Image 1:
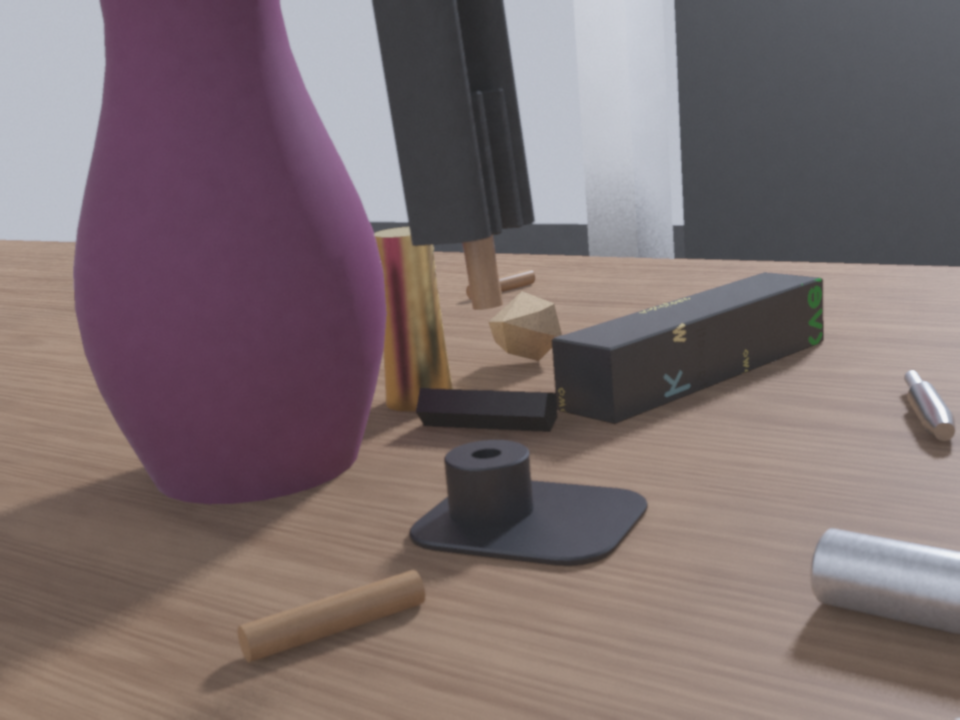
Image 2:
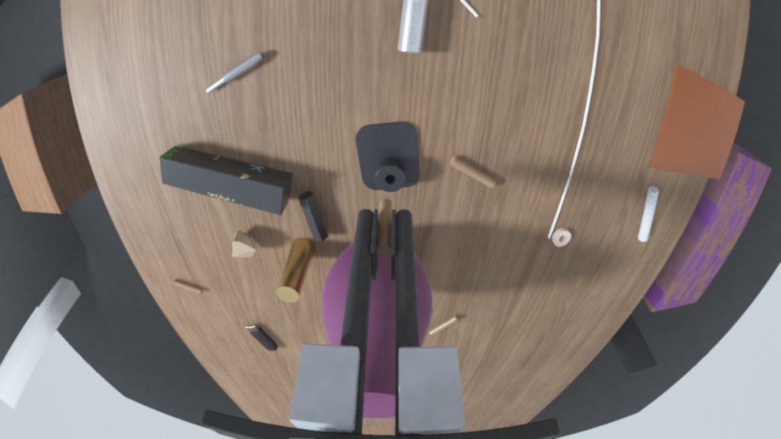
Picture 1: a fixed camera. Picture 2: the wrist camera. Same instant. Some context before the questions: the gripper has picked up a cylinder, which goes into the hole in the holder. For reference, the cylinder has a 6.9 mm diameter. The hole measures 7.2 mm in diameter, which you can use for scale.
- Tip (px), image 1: (487, 306)
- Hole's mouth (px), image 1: (486, 453)
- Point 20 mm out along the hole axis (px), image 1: (478, 370)
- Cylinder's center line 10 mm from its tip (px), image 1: (481, 262)
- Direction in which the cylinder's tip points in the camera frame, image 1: [0.15, 0.97, 0.21]
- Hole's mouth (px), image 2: (390, 179)
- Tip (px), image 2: (385, 203)
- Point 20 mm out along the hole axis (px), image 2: (389, 194)
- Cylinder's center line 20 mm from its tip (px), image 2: (384, 227)
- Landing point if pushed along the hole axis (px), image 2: (387, 175)
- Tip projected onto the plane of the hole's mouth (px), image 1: (500, 451)
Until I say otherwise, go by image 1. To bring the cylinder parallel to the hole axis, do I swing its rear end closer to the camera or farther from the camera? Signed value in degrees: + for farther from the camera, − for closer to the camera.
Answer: -3
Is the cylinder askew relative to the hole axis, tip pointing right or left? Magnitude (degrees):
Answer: 4° right
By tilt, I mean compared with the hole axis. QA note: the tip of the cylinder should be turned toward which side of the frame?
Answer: Left
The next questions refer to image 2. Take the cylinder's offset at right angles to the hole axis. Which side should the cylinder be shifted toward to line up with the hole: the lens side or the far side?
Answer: the far side
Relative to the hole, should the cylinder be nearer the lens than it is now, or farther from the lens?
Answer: Farther
